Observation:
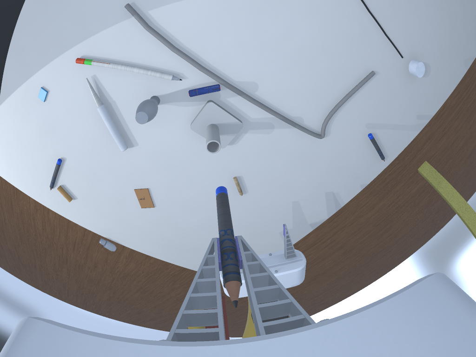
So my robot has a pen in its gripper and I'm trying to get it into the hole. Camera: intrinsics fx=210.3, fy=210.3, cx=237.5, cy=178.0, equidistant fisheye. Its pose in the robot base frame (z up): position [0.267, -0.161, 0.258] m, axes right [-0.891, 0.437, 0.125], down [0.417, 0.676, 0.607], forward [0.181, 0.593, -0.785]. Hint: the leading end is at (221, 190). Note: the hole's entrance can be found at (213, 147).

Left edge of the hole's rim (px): (207, 147)
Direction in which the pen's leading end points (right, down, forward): [-0.13, -0.50, 0.86]
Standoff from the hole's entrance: 89.5 mm
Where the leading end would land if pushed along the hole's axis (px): (216, 135)
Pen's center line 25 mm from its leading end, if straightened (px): (224, 216)
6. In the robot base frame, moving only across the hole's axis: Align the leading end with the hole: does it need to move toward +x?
Yes
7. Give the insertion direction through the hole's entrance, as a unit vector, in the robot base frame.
[0.00, 0.00, -1.00]
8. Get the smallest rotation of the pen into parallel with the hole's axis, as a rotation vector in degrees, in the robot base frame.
[-7, 3, 0]
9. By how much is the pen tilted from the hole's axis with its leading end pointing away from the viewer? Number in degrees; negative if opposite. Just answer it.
8
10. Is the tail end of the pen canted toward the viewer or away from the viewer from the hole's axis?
Toward
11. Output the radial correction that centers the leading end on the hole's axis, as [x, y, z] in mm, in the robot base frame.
[9.9, 11.2, 0.0]
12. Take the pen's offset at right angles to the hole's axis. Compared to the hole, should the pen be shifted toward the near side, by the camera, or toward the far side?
Toward the far side, 14.4 mm.
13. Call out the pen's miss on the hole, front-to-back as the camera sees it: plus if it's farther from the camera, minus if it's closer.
-14.4 mm
